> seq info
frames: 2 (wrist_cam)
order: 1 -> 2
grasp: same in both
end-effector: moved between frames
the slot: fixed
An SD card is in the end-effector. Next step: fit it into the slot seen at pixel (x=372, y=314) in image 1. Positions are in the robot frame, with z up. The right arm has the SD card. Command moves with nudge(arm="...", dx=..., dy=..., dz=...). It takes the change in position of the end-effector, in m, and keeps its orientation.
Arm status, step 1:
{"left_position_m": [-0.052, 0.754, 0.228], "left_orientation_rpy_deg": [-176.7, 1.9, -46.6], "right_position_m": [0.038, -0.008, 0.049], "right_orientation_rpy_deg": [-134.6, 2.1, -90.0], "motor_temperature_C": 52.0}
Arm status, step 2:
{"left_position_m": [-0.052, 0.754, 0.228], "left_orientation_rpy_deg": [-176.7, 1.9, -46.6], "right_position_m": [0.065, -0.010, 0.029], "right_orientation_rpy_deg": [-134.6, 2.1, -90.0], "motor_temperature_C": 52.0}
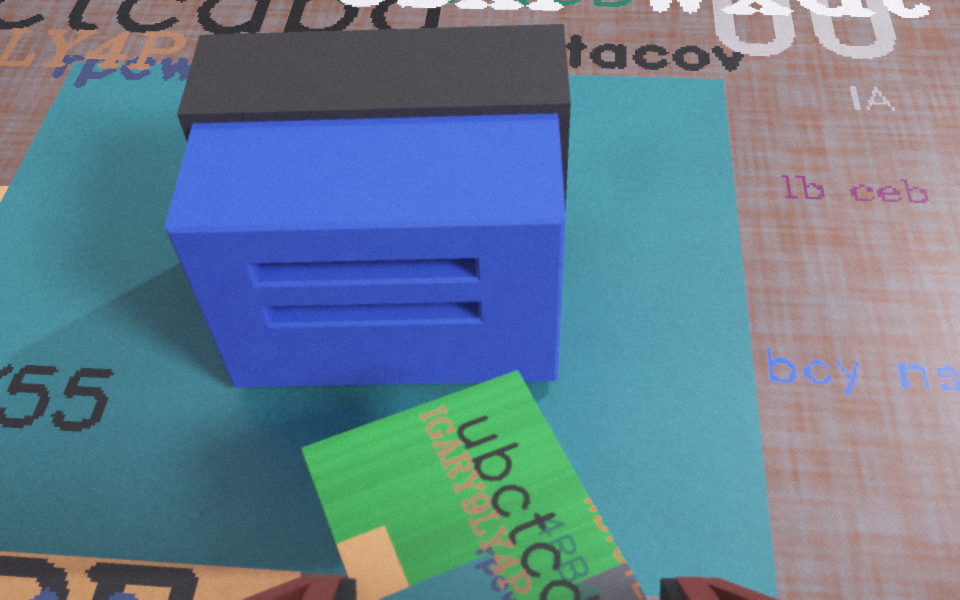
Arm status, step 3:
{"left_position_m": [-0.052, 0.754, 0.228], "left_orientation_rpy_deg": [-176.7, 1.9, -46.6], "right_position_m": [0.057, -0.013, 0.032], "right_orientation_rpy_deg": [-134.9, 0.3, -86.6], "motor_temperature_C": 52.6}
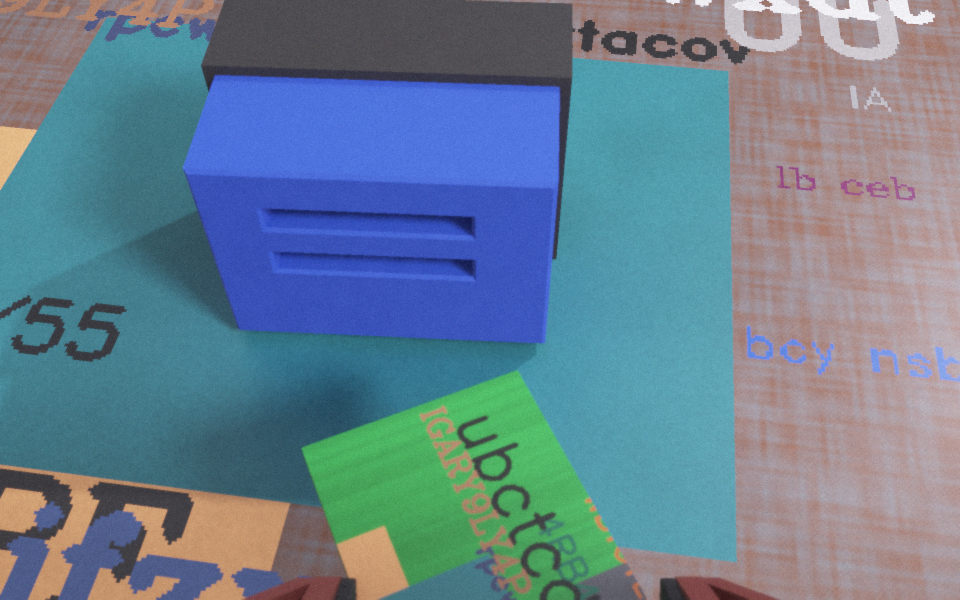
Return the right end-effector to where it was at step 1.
nudge(arm="right", dx=-0.019, dy=0.005, dz=0.017)
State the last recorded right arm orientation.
[-134.9, 0.3, -86.6]
